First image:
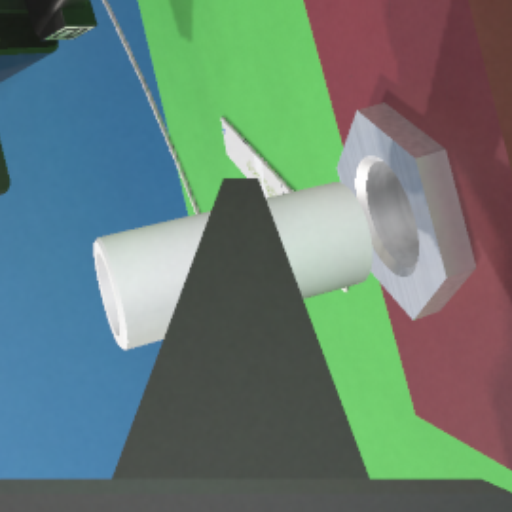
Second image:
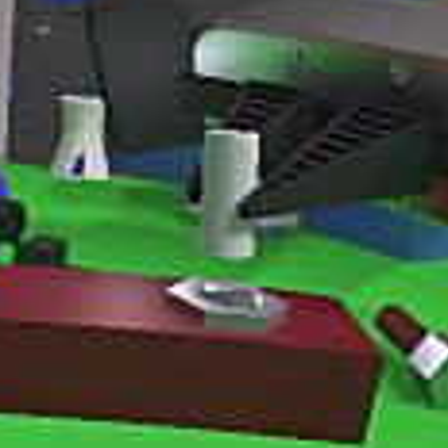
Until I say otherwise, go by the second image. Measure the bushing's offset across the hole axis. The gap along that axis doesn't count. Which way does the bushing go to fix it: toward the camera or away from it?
Toward the camera, 7 mm.
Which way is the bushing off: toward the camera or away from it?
Away from the camera, 7 mm.
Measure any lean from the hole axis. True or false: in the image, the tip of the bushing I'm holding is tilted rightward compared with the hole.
True
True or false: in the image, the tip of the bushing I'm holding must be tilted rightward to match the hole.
False
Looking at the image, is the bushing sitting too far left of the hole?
Yes
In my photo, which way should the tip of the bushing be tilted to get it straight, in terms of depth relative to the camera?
Away from the camera
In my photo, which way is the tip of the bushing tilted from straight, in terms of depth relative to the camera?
Toward the camera
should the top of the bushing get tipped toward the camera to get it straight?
yes
